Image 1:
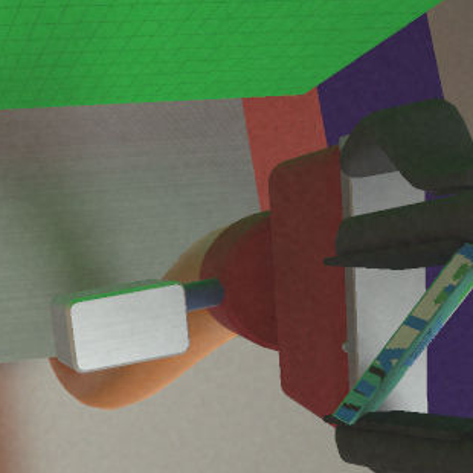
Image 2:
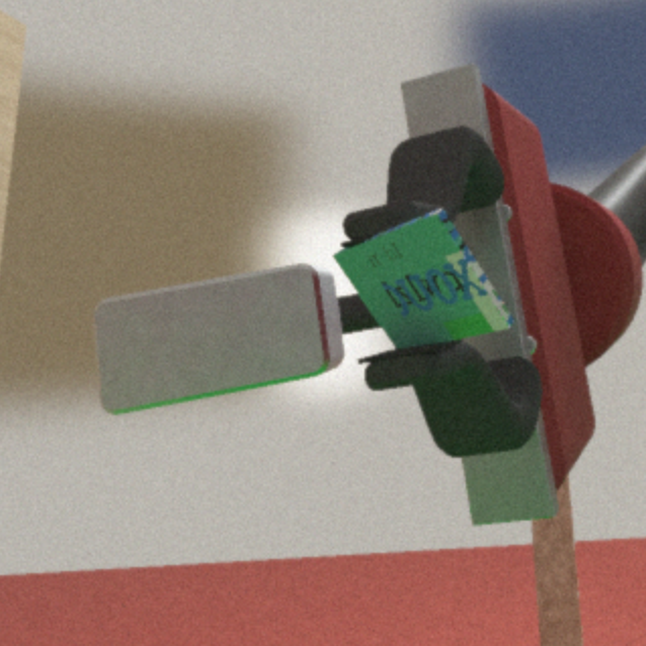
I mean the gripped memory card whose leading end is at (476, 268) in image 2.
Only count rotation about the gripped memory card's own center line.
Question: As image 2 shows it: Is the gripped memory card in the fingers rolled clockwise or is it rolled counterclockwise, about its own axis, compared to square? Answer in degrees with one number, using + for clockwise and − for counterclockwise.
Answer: -29.1

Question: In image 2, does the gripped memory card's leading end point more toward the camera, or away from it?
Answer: toward

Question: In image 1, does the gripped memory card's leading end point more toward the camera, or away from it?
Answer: away

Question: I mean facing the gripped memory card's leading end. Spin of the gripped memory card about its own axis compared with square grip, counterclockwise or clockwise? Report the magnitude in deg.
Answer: counterclockwise, 29.1 deg
